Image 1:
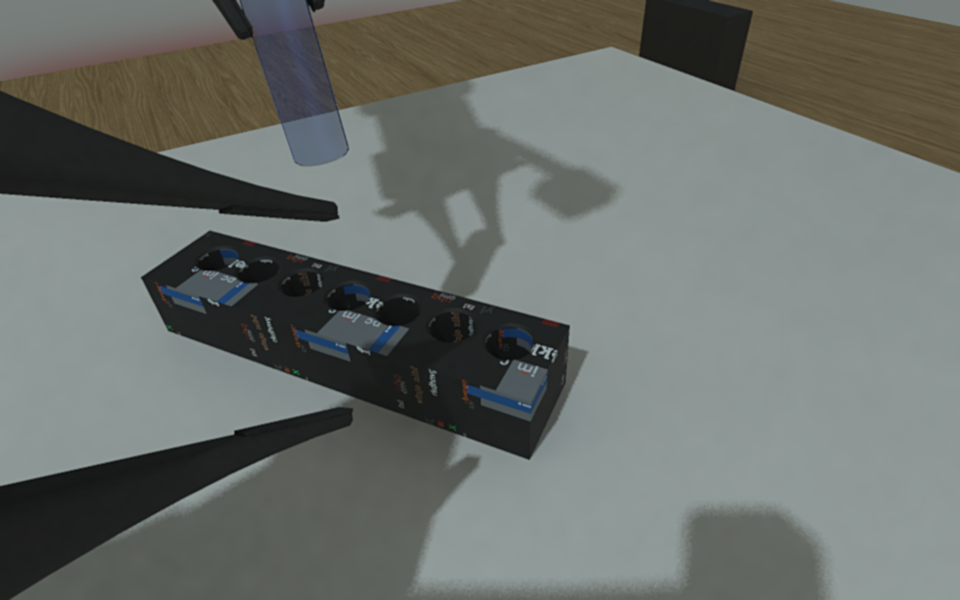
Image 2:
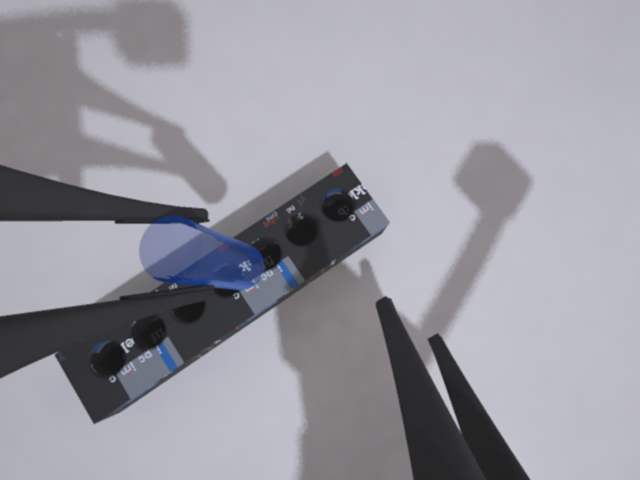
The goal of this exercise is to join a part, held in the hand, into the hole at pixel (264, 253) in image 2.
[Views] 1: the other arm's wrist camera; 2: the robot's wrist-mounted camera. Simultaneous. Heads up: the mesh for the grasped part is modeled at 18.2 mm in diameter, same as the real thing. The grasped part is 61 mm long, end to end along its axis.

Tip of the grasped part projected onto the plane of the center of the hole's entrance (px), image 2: (263, 283)
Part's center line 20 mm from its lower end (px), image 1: (303, 95)
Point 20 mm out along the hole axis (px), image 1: (391, 270)
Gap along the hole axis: 73.0 mm
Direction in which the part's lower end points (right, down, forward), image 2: [0.16, 0.13, 0.98]
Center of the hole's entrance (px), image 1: (397, 309)
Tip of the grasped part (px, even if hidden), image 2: (242, 267)
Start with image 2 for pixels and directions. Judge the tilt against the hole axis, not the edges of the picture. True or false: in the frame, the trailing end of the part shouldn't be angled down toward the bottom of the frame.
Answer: True
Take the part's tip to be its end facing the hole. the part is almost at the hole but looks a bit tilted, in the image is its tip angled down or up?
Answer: its tip is angled up.
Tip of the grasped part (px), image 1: (322, 157)
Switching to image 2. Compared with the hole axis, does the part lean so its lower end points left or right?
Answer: Right
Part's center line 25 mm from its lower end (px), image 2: (219, 261)
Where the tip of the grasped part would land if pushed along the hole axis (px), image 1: (360, 323)
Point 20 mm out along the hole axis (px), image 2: (259, 247)
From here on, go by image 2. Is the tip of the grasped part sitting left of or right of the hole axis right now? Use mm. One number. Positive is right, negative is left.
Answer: -0.1
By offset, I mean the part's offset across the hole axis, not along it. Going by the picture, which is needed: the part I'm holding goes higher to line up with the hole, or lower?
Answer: higher
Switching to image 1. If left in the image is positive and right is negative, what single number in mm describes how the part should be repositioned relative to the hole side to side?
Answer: -16.0 mm
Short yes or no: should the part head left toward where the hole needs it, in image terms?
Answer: No
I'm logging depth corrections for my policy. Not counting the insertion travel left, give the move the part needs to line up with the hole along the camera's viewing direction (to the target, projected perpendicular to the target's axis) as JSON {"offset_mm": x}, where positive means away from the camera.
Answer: {"offset_mm": 4.4}
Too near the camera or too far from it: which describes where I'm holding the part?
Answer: Too near the camera.
